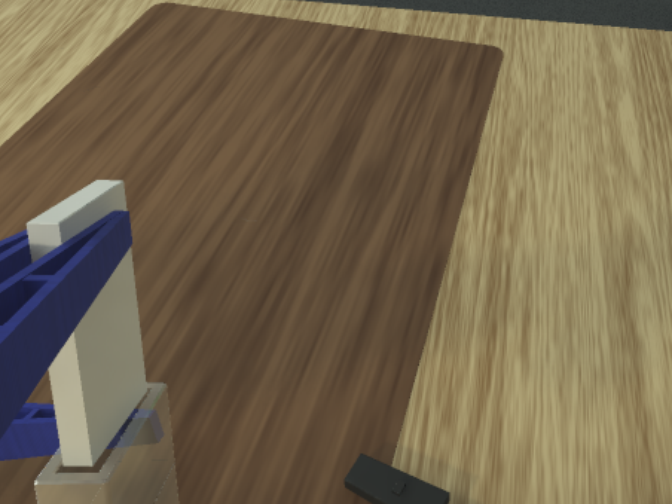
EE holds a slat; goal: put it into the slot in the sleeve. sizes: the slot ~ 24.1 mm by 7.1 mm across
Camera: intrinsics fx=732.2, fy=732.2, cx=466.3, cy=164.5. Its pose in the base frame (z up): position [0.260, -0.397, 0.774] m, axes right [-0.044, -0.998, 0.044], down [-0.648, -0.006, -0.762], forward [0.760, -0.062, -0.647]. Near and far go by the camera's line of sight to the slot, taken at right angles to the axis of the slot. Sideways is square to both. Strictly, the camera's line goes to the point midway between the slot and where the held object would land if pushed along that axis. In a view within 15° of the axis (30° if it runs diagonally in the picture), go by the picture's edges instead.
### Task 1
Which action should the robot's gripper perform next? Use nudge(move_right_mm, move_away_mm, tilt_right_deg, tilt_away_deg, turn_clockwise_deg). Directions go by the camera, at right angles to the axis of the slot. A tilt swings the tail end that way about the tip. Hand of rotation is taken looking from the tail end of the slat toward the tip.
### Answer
nudge(-0.3, 0.3, 0, 0, -3)
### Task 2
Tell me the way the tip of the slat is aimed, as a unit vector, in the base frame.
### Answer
[-0.41, 0.00, -0.91]
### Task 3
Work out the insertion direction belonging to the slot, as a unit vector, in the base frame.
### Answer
[-0.41, 0.00, -0.91]
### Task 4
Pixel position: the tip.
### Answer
(108, 426)
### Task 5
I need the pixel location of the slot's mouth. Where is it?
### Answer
(107, 426)
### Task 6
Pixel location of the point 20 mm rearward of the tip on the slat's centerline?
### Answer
(95, 327)
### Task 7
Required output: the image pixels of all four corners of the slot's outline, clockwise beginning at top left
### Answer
(114, 389), (150, 388), (98, 471), (54, 472)
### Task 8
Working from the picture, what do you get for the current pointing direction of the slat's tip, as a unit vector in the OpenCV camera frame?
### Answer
[-0.02, 0.96, 0.28]
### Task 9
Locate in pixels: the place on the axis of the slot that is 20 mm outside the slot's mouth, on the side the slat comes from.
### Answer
(93, 327)
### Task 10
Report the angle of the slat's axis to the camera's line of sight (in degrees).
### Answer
57.4 degrees
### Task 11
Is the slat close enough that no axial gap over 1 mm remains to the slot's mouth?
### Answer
Yes
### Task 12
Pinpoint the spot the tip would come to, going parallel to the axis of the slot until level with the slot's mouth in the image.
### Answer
(108, 427)
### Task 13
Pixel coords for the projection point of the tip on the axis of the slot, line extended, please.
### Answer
(106, 425)
